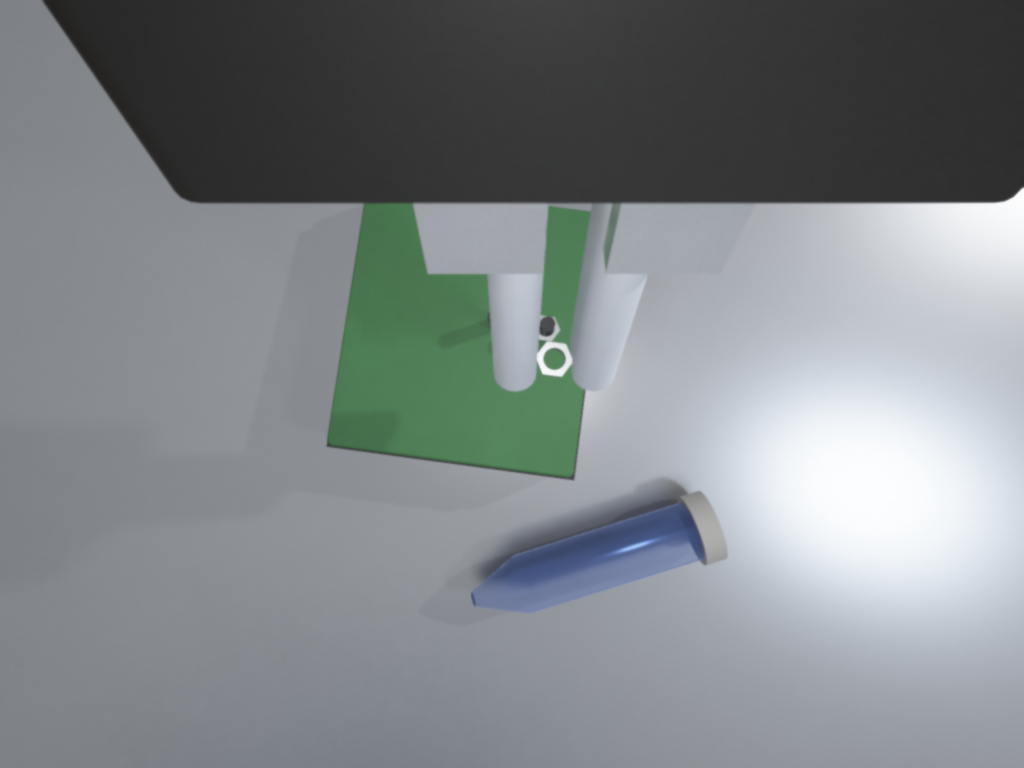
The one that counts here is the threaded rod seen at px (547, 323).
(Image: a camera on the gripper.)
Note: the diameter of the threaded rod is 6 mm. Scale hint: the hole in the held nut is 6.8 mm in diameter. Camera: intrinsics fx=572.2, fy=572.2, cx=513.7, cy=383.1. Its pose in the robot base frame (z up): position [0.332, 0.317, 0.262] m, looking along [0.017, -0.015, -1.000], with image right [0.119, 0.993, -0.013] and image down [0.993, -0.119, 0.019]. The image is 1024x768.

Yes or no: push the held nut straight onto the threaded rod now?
No. Move the held nut 0.7 mm right and 18.5 mm up in the image. Then push it straight on.
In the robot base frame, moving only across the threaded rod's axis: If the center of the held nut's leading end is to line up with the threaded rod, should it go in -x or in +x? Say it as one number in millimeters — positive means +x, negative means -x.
-18.3
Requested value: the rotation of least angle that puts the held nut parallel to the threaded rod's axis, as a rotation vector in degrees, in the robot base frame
[0, 0, 0]
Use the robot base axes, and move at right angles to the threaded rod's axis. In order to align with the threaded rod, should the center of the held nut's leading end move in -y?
No
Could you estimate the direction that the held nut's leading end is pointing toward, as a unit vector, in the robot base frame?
[0.09, -0.02, -1.00]
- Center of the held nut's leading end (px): (553, 360)
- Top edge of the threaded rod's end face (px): (547, 316)
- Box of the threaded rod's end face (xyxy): [540, 316, 555, 331]
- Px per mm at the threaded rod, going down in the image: 2.6
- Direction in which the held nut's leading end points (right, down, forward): [0.00, 0.07, 1.00]
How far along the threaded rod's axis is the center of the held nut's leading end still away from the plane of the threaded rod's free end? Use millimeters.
Can't tell exactly when looking along the axis: probably 23 to 46 mm. A side view would help.
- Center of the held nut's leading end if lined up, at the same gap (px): (555, 300)
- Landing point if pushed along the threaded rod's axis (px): (545, 372)
